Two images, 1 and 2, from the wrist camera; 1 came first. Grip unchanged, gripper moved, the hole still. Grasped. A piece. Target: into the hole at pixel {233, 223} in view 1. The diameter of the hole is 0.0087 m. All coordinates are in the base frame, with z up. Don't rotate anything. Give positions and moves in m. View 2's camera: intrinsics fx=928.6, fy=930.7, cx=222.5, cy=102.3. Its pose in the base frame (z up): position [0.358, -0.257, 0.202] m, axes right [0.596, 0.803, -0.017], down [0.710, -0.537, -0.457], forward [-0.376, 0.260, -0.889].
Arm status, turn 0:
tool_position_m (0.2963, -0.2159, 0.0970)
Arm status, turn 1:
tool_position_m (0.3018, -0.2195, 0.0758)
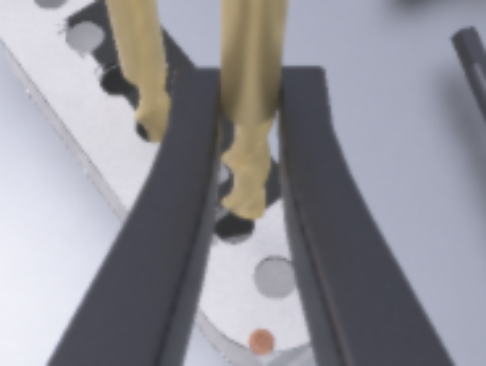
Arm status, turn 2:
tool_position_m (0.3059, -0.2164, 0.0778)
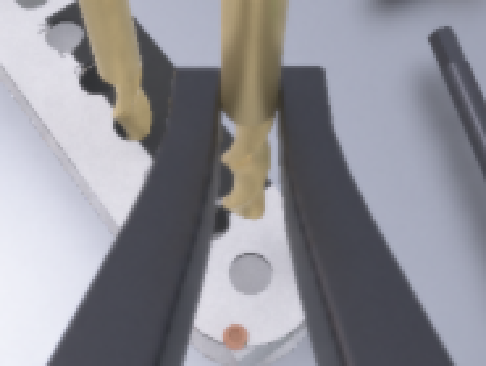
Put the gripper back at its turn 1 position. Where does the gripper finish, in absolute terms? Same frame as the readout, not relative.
(0.3018, -0.2195, 0.0758)
